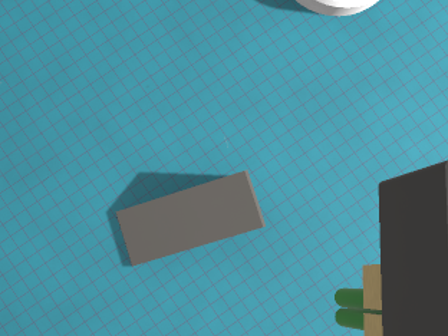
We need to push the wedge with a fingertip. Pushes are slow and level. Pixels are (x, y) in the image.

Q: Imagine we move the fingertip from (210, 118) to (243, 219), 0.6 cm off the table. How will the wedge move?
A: It slides, and turns clockwise by about 40° (seen from above).
